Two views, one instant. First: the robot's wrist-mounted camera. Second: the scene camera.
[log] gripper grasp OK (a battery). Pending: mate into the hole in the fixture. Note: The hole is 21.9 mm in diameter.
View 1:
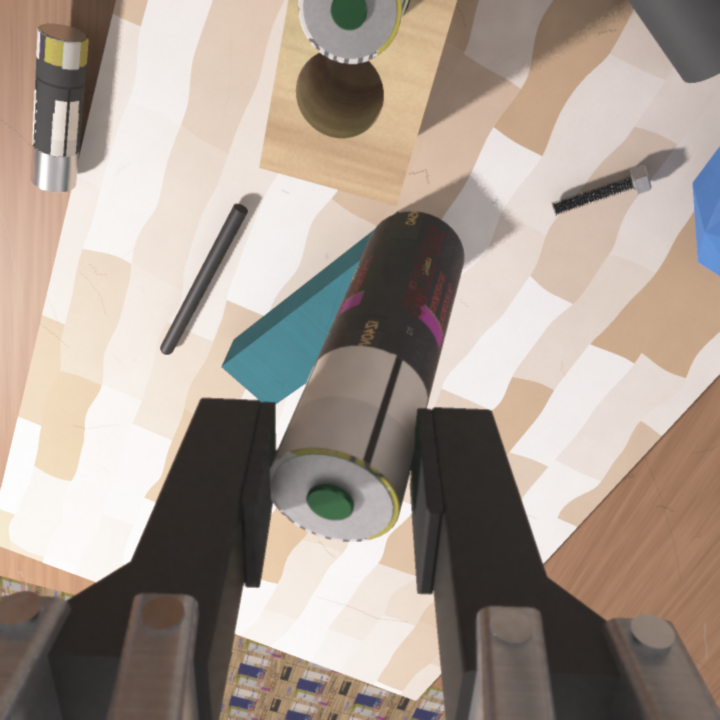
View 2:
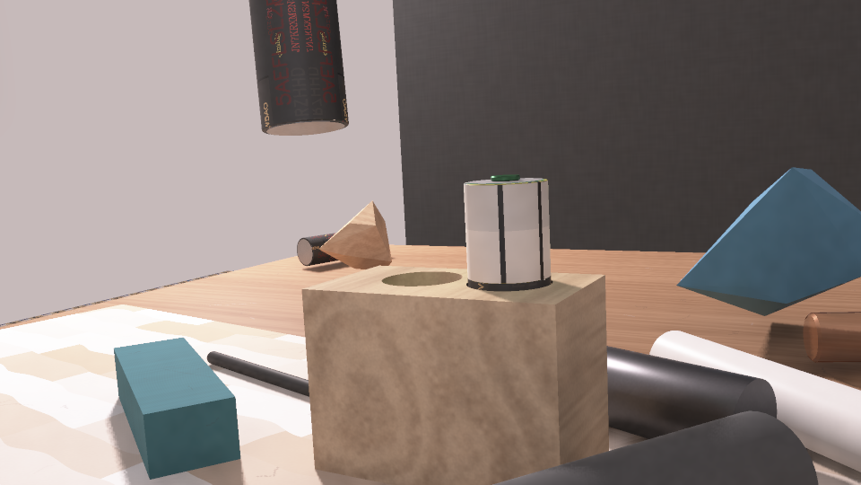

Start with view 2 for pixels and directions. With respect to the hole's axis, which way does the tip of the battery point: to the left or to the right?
right
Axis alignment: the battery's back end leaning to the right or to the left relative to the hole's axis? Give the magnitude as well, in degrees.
left, 2°
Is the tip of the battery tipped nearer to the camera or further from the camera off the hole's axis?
nearer
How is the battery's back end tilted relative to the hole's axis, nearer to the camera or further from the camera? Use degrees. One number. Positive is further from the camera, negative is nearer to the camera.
8
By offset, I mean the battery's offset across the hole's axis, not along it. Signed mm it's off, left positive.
27.3 mm
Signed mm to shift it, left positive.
-27.3 mm
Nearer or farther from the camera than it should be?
nearer
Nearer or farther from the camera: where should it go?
farther
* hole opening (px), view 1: (339, 94)
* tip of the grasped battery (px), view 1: (416, 253)
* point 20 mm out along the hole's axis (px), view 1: (327, 121)
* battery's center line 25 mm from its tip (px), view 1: (392, 322)
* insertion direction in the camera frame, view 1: [0.12, -0.57, 0.81]
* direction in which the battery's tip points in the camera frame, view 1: [0.23, -0.63, 0.74]
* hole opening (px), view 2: (422, 278)
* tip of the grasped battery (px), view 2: (305, 129)
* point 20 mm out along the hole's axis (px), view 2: (418, 204)
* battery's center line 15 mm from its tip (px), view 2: (299, 67)
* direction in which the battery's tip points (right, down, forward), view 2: [0.10, 1.00, -0.01]
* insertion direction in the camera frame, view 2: [0.05, 0.99, 0.13]
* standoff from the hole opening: 0.0410 m
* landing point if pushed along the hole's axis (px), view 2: (317, 294)
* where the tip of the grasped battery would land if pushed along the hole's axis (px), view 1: (426, 179)
